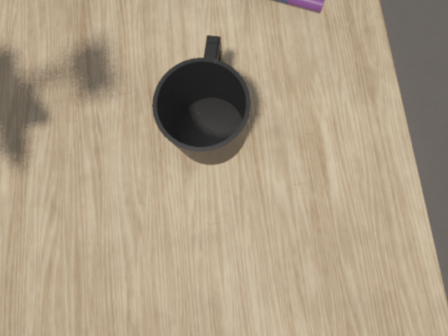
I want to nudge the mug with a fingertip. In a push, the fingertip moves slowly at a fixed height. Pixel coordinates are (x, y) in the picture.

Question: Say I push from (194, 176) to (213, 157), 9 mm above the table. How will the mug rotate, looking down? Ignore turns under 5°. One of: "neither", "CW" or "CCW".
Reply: CCW
